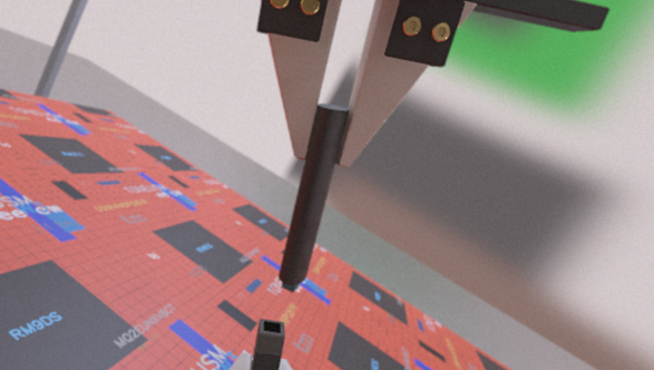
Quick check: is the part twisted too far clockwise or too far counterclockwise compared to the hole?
clockwise
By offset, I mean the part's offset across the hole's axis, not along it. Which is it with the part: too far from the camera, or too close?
Too far from the camera, 25 mm.
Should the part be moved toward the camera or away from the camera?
toward the camera
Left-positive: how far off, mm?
-3 mm
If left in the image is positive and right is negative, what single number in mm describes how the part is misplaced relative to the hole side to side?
-3 mm
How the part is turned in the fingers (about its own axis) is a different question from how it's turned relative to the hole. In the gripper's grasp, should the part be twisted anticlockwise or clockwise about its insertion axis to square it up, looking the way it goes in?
Anticlockwise
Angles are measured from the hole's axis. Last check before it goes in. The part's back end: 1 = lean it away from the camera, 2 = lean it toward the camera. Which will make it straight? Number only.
1
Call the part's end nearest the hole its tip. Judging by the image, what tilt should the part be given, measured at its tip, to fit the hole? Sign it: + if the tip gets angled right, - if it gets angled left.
2°
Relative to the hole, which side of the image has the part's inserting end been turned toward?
Left
